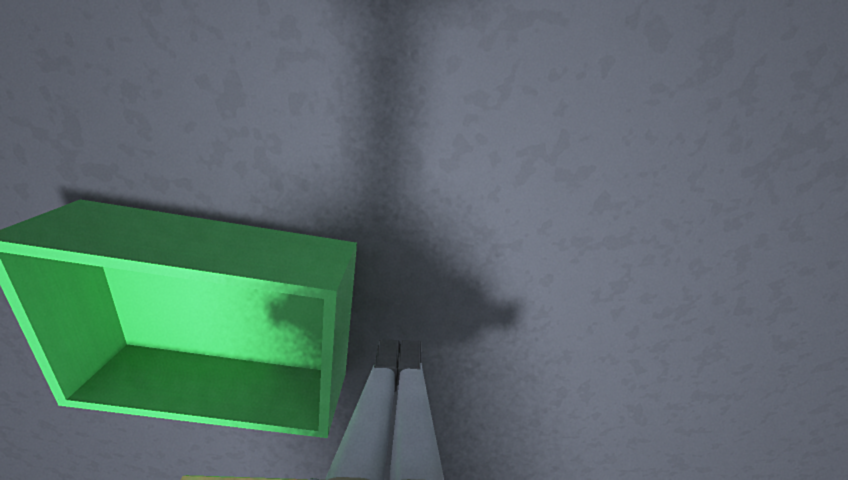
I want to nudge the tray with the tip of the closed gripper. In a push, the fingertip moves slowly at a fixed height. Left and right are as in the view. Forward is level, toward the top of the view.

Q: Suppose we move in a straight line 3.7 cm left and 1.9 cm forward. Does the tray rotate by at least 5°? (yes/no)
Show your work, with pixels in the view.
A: The push goes from (400, 351) to (307, 315).
In the view, it goes mostly left.
The center of mass is at (215, 316). Projected to the push's height, it's at (207, 324).
The push's line passes above the center of mass.
Pushing left, above the center of mass, turns it counterclockwise.
Answer: yes

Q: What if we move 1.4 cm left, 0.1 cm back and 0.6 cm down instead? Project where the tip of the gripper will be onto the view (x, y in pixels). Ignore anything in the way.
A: (371, 343)
